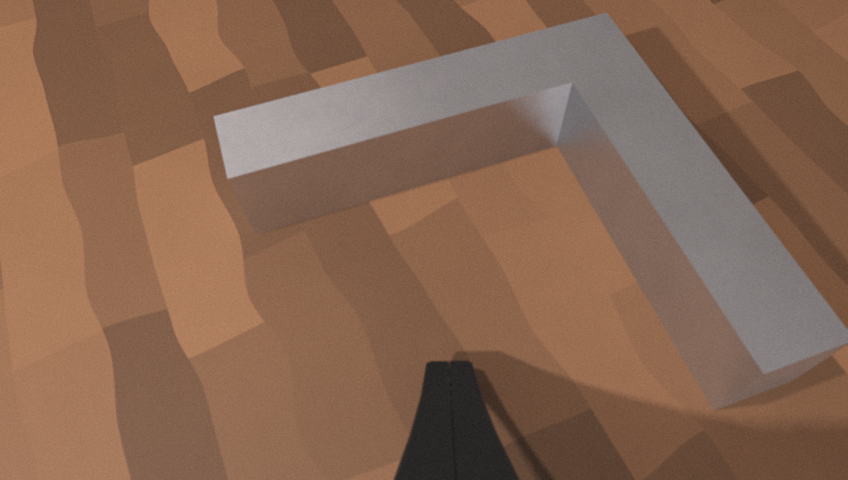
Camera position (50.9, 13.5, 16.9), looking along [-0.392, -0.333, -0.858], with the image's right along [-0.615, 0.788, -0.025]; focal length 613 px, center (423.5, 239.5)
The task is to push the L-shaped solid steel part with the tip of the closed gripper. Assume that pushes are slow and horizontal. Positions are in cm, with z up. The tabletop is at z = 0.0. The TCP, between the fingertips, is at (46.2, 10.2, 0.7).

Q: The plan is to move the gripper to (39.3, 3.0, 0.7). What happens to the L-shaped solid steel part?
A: It slides, and turns clockwise by about 25° (seen from above).

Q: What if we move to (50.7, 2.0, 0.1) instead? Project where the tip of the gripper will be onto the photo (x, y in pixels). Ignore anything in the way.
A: (136, 325)

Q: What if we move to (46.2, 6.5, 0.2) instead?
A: (349, 298)

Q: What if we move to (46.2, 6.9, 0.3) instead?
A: (358, 304)

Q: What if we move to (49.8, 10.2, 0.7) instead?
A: (362, 476)
